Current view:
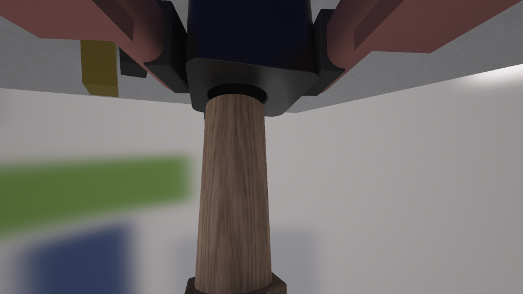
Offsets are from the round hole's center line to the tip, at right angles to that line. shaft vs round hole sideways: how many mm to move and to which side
1.0 mm, right
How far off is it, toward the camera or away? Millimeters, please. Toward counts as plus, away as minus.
+1.8 mm
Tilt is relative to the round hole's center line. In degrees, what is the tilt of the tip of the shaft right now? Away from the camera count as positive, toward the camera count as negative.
+7.8°
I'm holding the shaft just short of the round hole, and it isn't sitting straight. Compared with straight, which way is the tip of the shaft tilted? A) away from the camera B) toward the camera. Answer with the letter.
A
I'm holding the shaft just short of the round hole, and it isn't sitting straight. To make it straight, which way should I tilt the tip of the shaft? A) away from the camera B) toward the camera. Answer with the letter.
B
